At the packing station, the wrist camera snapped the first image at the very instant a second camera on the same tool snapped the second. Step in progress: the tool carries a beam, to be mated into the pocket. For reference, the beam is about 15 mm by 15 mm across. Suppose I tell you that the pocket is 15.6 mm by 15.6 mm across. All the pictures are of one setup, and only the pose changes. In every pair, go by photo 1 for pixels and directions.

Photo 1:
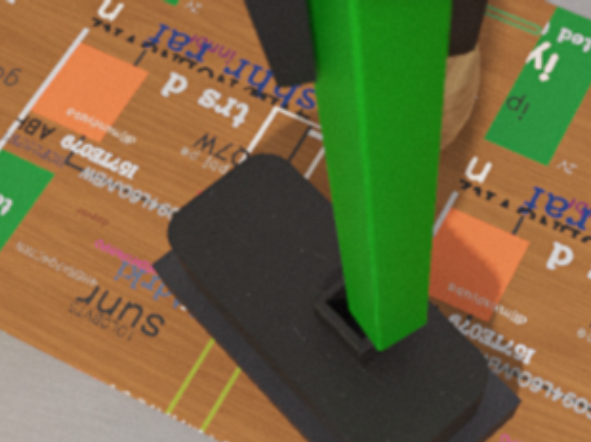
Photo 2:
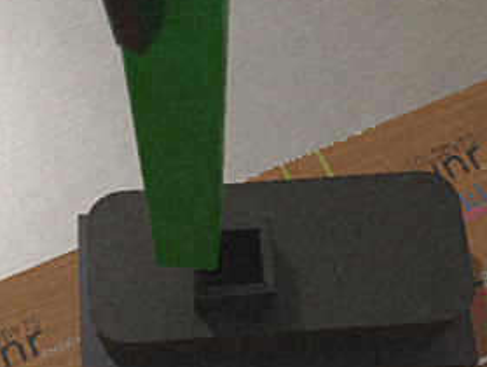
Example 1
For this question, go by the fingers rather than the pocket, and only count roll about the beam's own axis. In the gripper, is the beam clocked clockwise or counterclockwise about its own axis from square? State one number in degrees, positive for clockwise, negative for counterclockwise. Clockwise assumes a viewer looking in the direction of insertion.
-21
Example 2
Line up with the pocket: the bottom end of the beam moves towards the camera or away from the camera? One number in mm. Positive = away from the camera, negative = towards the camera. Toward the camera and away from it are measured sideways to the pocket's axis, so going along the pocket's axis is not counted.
9
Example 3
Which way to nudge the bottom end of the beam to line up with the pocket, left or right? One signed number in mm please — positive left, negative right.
6
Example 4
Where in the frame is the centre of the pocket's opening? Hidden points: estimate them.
(364,303)

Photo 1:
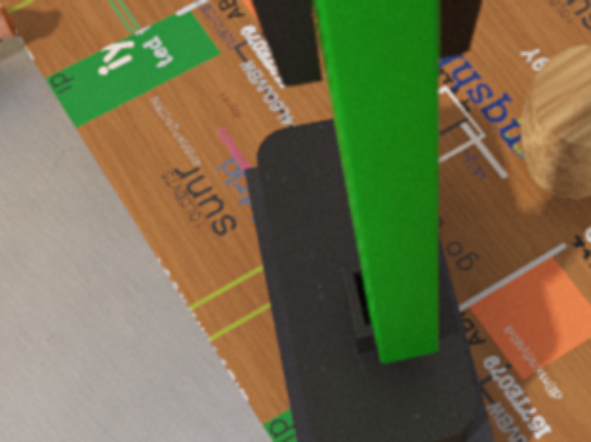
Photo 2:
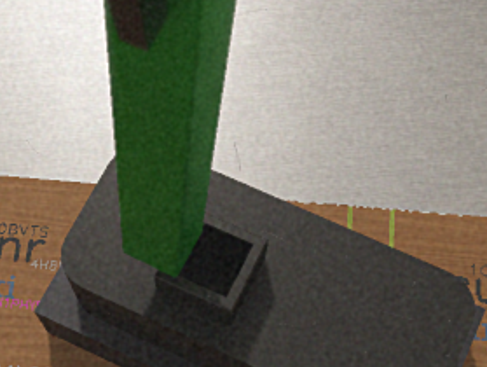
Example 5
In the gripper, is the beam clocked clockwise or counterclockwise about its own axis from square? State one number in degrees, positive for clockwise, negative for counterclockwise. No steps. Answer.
0
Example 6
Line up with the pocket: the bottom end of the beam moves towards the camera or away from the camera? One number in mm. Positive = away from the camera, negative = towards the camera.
12
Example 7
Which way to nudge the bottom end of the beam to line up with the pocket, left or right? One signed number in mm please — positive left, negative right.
4
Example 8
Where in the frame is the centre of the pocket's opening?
(387,292)

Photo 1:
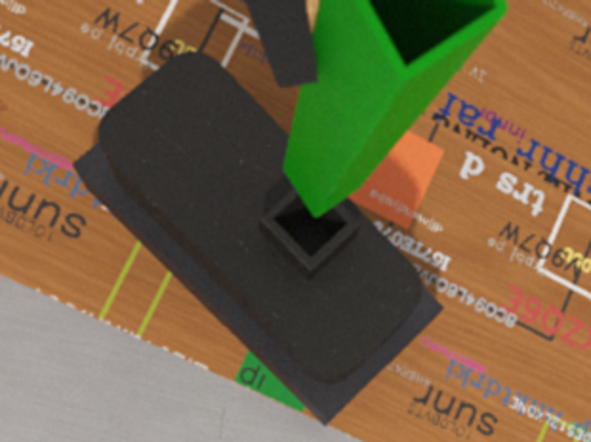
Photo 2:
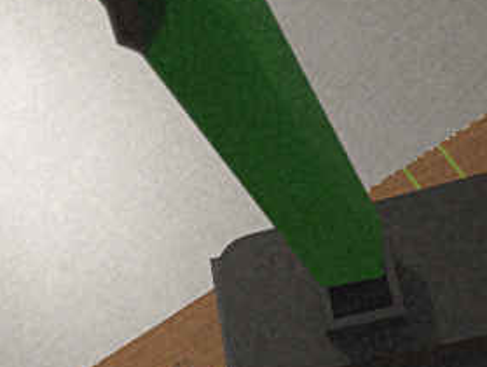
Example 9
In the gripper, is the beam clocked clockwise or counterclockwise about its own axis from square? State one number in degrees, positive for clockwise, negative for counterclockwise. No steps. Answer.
-22
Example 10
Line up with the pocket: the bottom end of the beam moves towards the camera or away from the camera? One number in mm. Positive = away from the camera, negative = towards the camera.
-2
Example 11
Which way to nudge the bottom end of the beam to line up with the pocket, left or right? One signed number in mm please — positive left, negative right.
1
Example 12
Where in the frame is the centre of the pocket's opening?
(310,220)

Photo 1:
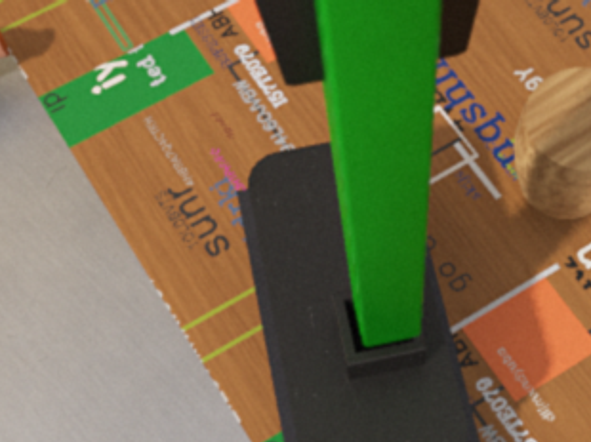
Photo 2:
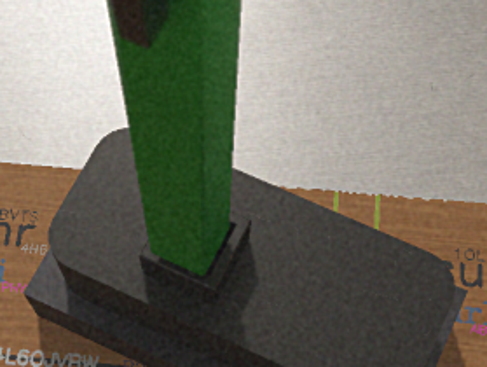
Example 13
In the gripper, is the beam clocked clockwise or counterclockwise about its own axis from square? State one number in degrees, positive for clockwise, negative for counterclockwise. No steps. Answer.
0
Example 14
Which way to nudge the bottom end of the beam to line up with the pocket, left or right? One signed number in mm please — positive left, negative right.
2
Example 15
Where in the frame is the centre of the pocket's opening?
(378,320)

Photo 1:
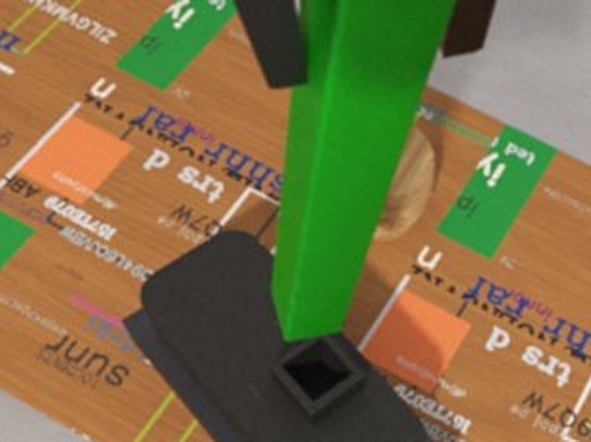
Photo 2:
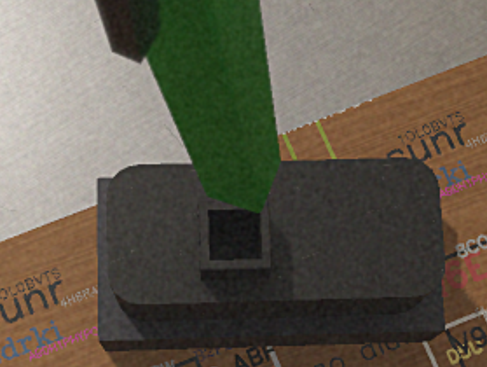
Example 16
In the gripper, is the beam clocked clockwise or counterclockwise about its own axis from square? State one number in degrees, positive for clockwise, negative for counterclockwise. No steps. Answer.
-4
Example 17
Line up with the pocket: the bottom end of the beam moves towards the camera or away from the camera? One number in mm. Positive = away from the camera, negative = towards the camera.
0
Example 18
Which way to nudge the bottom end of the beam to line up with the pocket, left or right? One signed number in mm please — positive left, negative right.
-2
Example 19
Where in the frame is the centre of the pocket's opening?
(317,369)
